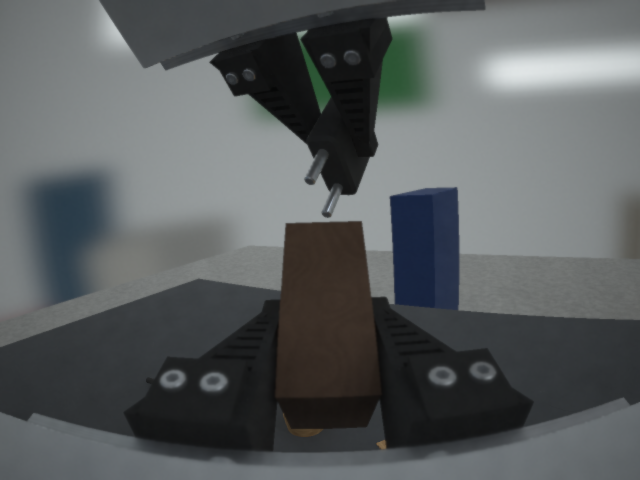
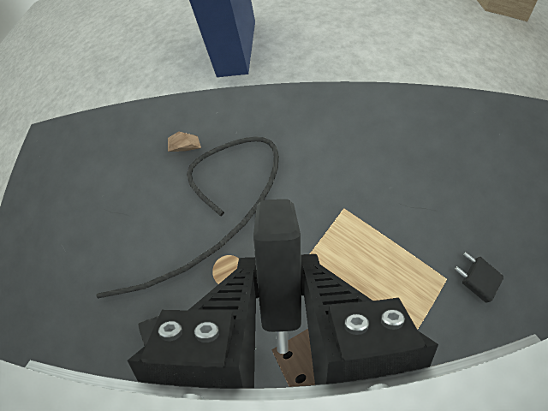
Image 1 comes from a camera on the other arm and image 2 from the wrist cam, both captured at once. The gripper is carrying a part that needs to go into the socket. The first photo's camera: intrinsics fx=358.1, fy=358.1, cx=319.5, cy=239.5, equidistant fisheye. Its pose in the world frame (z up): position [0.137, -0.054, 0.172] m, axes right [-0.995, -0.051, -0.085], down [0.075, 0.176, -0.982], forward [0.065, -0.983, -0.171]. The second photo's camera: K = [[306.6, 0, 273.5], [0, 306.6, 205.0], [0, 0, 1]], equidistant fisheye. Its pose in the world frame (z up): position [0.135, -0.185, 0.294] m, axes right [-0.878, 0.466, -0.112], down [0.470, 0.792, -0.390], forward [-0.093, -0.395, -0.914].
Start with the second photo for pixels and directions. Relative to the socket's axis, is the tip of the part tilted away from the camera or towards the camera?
Away
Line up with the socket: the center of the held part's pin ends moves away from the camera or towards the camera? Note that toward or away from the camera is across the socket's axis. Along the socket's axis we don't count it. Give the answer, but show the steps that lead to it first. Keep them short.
The second photo: tip at [281, 334], socket at [293, 366]
The first photo: tip at [317, 199], socket at [308, 254]
Let g be the gap along the axis, d the offset away from the second photo's camera, and s the offset to the right in the second photo
s ≈ 3.4 mm
In the second photo it looks 14.1 mm out along the axis: 0.73 g + 0.68 d - 0.01 s = 14.1
In the first photo it looks 20.7 mm out along the axis: 0.77 g - 0.64 d = 20.7
Solving: g = 23.3 mm, d = -4.3 mm
Answer: Away
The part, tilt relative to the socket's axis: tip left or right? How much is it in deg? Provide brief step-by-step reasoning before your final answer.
Tip at [281, 334]
50 mm back along its center line: [276, 223]
If it were straight, that would be at [221, 233]
The difference has a component of 50.4 px right
At about 2.92 px/mm, that's 50.4 / 2.92 = 17.3 mm
Its tail end leans asin(17.3 / 50) = 20° that way, so its tip points left
Answer: 20 degrees left
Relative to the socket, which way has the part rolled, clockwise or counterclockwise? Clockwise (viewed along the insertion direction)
Clockwise
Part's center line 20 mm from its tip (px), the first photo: [334, 162]
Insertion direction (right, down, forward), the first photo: [0.01, 0.75, -0.67]
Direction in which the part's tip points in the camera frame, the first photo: [-0.34, 0.81, -0.48]
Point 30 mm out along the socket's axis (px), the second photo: [264, 322]
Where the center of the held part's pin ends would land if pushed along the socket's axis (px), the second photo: [303, 367]
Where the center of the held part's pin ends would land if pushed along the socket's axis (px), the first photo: [318, 245]
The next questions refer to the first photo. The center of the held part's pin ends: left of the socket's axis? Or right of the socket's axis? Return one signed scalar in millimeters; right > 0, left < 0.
+3.5
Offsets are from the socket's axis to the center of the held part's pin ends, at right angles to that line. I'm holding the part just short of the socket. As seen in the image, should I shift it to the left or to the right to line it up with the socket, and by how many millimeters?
To the left, 3.5 mm
